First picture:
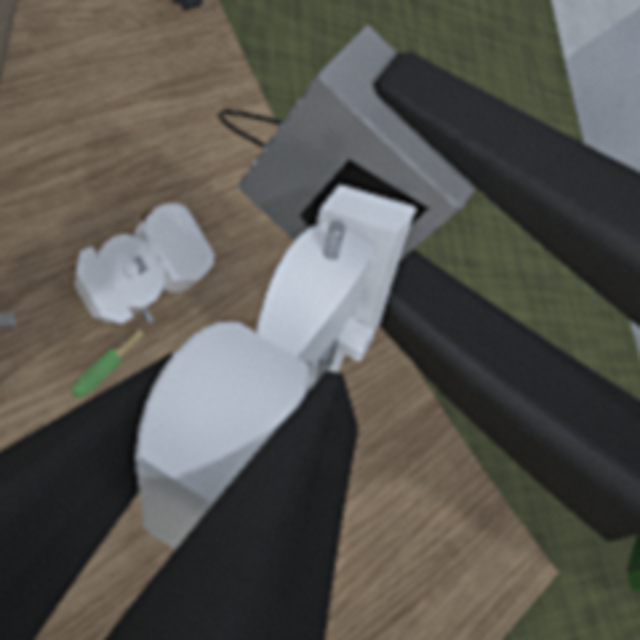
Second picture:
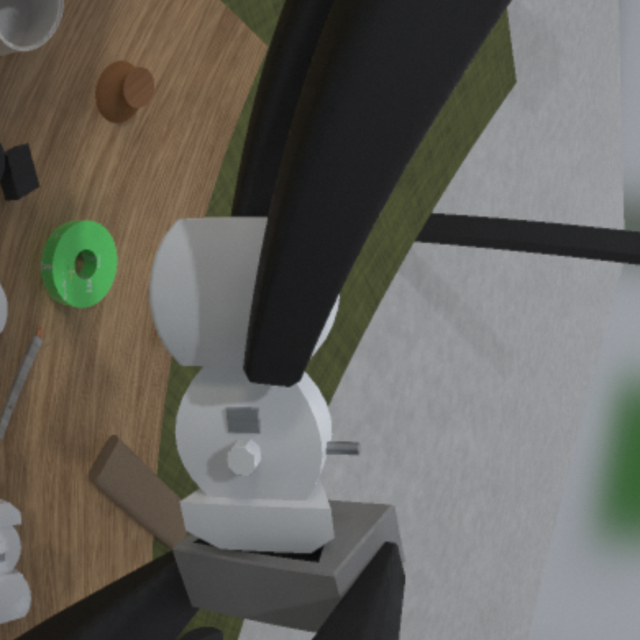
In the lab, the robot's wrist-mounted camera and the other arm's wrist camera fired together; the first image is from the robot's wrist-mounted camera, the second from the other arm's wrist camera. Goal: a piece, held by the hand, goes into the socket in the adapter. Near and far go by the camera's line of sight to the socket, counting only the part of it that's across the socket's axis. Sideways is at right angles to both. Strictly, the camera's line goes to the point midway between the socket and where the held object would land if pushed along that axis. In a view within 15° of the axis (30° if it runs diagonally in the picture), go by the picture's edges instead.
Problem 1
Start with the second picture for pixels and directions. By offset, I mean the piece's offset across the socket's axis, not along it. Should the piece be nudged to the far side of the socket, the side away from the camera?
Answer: Yes
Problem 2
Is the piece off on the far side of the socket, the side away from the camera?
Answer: No
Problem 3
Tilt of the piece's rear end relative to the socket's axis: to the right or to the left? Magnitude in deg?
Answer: right, 5°
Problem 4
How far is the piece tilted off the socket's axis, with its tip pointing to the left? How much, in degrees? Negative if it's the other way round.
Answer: +5
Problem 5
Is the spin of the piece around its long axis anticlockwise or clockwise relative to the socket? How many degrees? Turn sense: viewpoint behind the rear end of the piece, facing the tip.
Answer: anticlockwise, 19°
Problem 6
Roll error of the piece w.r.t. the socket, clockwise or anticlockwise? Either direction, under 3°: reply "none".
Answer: anticlockwise
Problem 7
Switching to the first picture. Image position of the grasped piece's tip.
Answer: [375, 231]
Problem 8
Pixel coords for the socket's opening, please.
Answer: [354, 217]
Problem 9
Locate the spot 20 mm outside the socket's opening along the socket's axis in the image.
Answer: [297, 292]
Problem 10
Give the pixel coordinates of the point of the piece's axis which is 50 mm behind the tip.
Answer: [234, 433]
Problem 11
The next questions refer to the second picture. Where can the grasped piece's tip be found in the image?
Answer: [269, 541]
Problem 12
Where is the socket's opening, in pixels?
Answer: [268, 535]
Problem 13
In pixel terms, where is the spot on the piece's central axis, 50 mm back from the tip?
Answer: [246, 308]
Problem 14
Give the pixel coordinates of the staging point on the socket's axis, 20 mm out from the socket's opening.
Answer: [249, 452]
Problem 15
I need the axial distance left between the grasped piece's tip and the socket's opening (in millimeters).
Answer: 1 mm
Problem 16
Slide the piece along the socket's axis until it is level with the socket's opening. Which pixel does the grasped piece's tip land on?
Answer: [270, 546]
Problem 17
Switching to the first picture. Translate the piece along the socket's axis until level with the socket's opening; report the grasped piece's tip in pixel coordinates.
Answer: [379, 226]
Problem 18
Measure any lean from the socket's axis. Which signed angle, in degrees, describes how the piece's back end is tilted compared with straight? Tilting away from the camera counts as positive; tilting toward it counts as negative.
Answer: -6°
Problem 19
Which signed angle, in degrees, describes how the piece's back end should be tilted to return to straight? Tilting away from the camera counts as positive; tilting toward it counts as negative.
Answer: +6°
